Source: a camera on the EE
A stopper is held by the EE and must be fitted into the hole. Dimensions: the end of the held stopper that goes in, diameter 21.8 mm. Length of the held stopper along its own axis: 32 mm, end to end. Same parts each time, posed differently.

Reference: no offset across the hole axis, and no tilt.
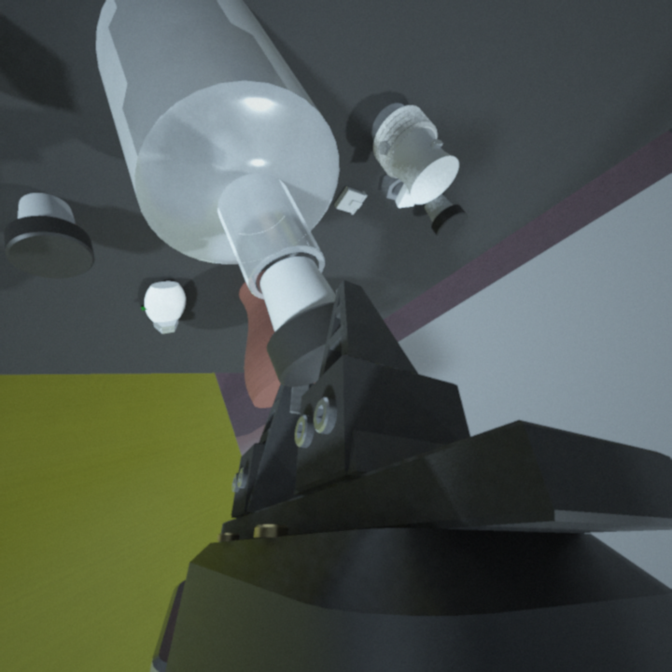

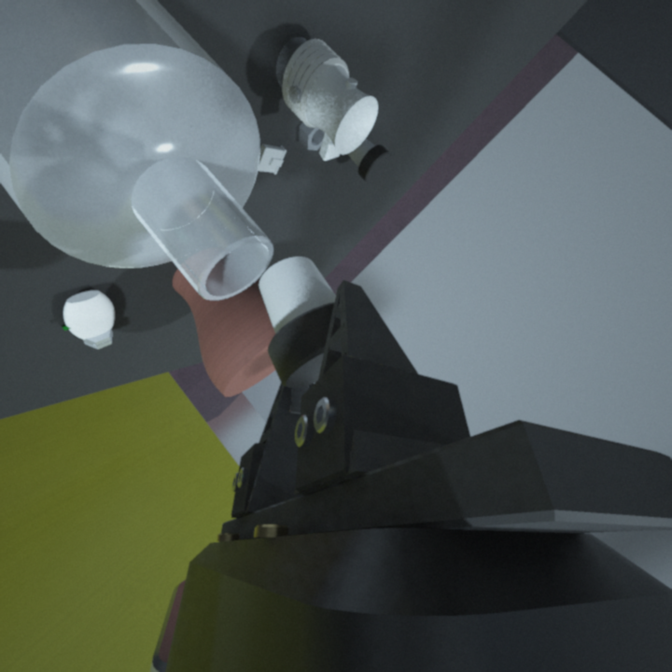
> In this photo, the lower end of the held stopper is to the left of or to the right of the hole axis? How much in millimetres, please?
Right, 10 mm
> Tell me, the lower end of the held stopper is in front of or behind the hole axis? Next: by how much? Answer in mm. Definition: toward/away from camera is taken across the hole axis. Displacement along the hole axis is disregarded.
Behind, 8 mm
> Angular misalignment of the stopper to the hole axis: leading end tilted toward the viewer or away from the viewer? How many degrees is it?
Away, 10.7 deg
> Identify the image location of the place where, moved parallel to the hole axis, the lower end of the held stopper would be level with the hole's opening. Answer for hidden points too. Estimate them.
(271, 259)
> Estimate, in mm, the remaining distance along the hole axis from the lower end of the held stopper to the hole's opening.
8 mm
